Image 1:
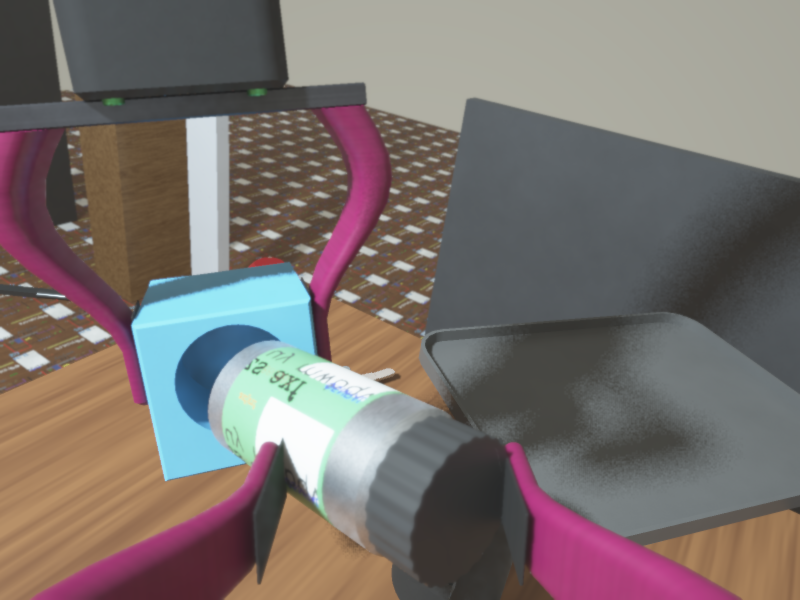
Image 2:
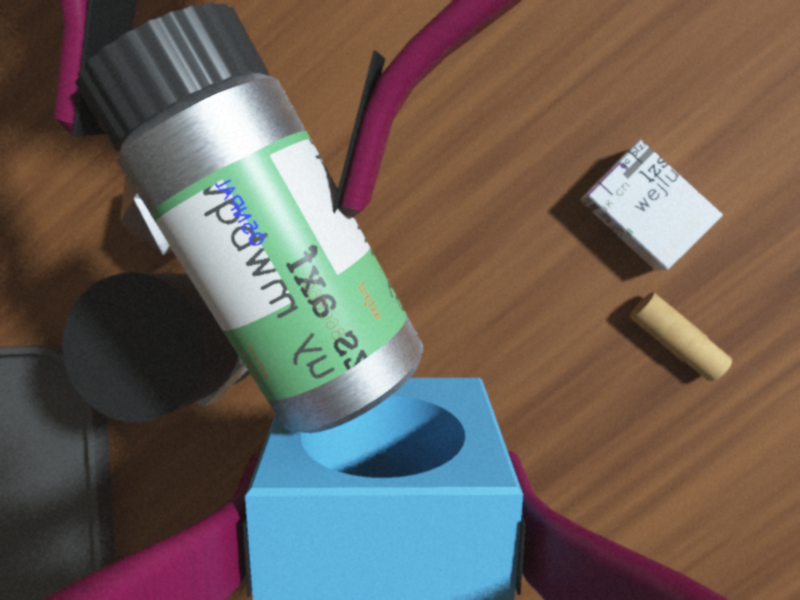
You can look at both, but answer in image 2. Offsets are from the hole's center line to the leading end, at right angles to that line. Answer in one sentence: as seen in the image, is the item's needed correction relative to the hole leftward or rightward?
Its needed correction is rightward.

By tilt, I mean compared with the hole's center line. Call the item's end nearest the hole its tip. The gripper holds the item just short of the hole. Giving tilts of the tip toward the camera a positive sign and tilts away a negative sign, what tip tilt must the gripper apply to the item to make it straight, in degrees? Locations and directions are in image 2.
-4.1°

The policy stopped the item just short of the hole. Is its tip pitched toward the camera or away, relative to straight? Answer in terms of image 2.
Its tip is pitched toward the camera.

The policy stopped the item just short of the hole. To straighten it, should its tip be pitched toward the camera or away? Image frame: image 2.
Its tip should be pitched away from the camera.

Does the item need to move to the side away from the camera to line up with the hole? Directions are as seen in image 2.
No

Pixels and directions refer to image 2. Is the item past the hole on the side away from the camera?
Yes

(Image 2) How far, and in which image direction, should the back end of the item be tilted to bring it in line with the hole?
28.2° to the right

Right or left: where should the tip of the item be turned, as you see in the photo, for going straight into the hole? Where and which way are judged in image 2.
left

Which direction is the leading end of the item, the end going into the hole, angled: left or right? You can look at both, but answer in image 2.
right
